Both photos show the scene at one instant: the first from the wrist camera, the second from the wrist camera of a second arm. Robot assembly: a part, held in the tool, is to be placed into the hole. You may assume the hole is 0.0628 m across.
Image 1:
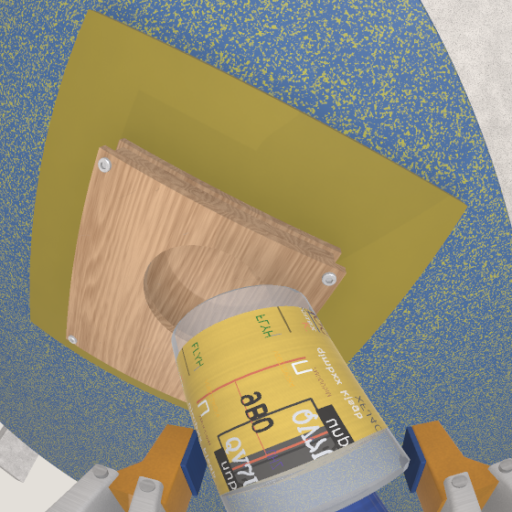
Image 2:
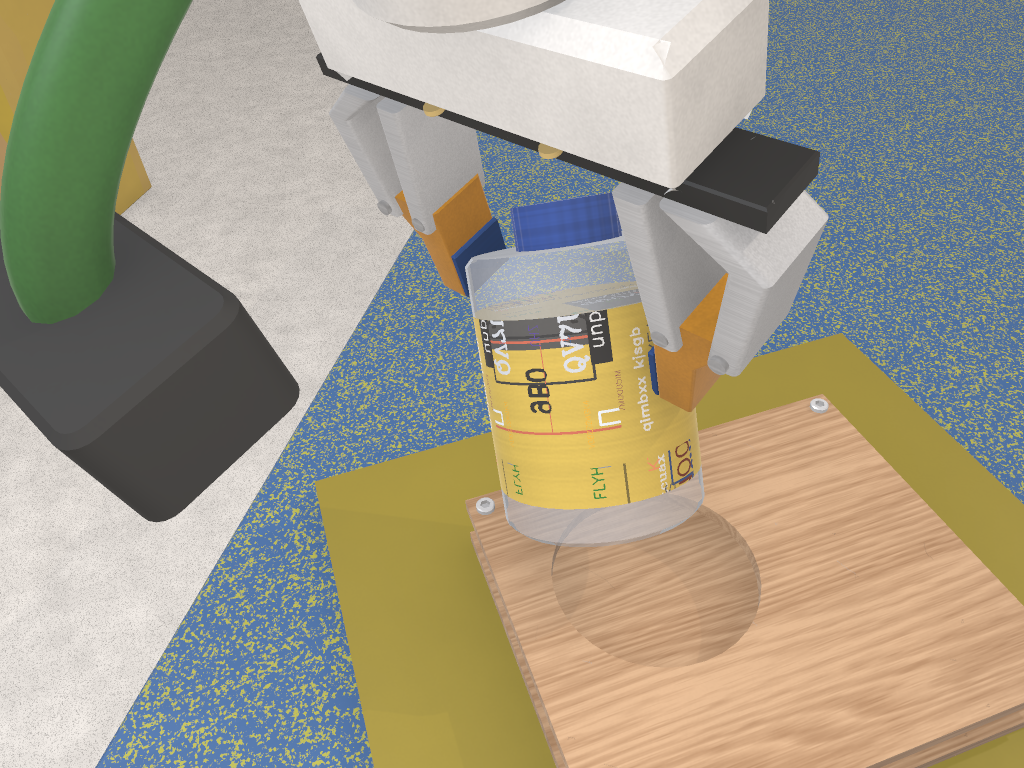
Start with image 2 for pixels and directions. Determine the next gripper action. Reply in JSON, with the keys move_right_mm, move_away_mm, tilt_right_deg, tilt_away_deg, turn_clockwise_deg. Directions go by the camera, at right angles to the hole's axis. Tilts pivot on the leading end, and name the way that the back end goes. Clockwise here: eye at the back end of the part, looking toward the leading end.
{"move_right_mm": 16.6, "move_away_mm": -10.6, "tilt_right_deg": 11, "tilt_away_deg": -28, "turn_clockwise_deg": 0}
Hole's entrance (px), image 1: [205, 303]
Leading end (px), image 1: [241, 327]
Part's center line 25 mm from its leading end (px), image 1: [263, 378]
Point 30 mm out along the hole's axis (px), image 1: [187, 348]
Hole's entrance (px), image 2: [654, 571]
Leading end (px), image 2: [604, 506]
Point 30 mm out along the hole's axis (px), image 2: [661, 509]
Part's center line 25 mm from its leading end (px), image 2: [593, 428]
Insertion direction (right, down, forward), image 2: [0.06, 0.73, 0.68]
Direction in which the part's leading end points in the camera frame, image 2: [0.15, 0.96, 0.22]
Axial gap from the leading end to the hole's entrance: 15.4 mm
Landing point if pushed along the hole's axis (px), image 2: [602, 537]
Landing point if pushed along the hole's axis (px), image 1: [246, 305]

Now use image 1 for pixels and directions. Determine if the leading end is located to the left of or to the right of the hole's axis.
Right
